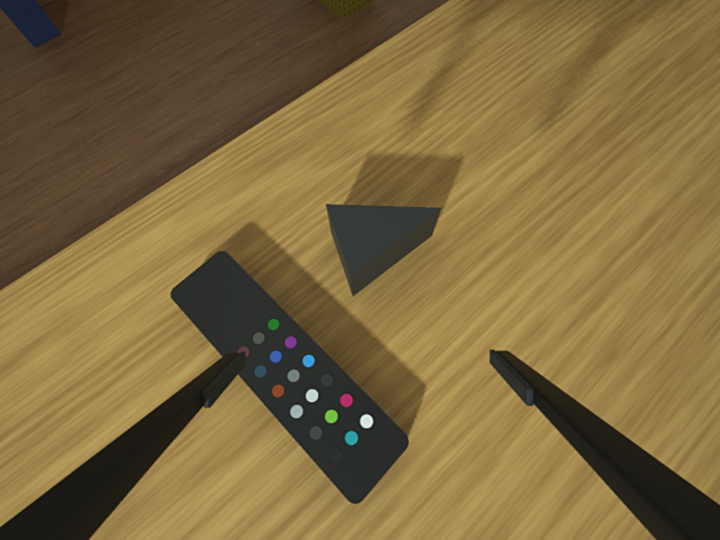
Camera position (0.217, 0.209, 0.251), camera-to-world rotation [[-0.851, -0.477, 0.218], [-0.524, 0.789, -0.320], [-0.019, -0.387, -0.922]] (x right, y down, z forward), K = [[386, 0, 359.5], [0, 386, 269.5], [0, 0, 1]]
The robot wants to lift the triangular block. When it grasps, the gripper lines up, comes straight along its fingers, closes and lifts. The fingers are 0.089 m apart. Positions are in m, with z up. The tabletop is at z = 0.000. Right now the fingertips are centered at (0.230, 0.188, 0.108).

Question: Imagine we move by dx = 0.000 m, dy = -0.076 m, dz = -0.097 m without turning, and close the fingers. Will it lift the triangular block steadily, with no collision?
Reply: No
